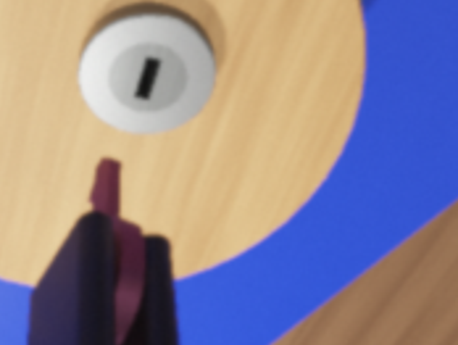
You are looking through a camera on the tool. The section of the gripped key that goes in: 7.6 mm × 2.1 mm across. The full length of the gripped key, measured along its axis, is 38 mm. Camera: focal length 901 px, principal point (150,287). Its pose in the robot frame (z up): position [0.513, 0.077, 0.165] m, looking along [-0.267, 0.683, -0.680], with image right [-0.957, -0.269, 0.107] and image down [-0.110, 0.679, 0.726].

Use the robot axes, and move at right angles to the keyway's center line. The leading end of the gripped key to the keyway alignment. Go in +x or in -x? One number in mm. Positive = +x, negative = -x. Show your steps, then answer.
Move right ≈ 7.2 mm, along [-0.96, -0.27, 0.08]
Move away from the camera ≈ -1.0 mm, along [-0.27, 0.96, 0.02]
x: 7.2 × -0.96 + -1.0 × -0.27 = -6.6 mm
Answer: -6.6
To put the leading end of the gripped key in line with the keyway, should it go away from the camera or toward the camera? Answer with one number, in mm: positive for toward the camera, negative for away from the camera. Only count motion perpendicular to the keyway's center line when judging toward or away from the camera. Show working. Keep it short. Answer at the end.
Tip at (104,164), keyway at (147,78)
Gap along the axis ≈ 21.9 mm
Pushed straight in, it lands at (105,84)
Its miss has a component of 5.3 px away from the camera
Scale that way ≈ 5.08 px/mm
Offset = 5.3 / 5.08 = 1.0 mm
Answer: 1.0
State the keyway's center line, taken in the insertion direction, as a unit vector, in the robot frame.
[-0.08, 0.00, -1.00]
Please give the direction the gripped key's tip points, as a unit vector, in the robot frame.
[-0.10, -0.01, -0.99]
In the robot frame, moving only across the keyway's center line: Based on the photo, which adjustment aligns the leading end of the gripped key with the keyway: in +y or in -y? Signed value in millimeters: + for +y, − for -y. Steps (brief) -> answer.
Move right ≈ 7.2 mm, along [-0.96, -0.27, 0.08]
Move away from the camera ≈ -1.0 mm, along [-0.27, 0.96, 0.02]
y: 7.2 × -0.27 + -1.0 × 0.96 = -2.9 mm
Answer: -2.9
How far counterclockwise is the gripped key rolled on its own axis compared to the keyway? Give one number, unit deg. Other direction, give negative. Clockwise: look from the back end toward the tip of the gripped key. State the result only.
-13
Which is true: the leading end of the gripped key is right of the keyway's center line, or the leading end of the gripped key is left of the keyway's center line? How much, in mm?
left, 7.2 mm
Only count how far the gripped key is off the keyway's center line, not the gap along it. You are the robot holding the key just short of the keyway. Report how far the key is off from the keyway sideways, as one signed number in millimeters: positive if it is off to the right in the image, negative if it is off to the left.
-7.2 mm
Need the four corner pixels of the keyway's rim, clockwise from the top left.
(146,55), (162,59), (149,100), (133,97)
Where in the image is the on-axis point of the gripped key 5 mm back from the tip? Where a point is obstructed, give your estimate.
(103,185)
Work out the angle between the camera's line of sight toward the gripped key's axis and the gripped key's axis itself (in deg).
38°
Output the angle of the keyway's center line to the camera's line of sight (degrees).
33°
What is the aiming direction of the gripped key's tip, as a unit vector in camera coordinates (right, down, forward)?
[0.00, -0.72, 0.70]
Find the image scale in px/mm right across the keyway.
5.9
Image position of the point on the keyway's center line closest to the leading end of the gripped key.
(151,158)
